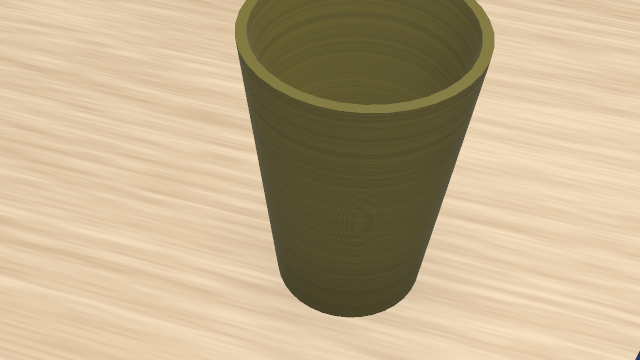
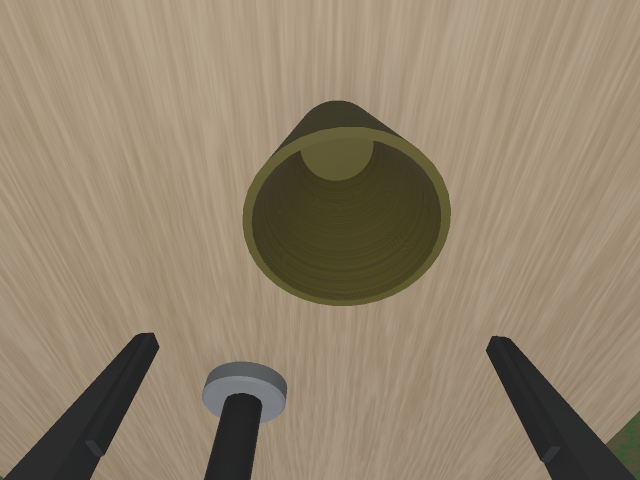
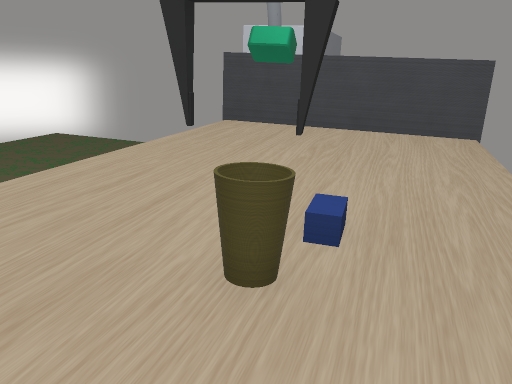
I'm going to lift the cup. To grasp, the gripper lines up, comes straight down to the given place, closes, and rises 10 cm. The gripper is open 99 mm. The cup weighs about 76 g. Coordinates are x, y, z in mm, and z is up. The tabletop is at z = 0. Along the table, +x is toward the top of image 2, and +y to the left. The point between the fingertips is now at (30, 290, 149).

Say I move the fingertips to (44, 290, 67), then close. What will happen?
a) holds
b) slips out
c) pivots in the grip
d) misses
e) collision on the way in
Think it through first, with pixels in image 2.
Open fingertips: (222, 185) and (425, 186)
Their height above the table: 67 mm
Way in: clear.
The fingers overlap it by 42 mm from their tips.
Width at the pads: 74 mm
Once gripped, the pads press on it head-on.
Weight: about 76 g
Center of mass: (339, 175), 3 mm horizontally from the middle of where it's gripped
The pads can hold that.
Answer: a
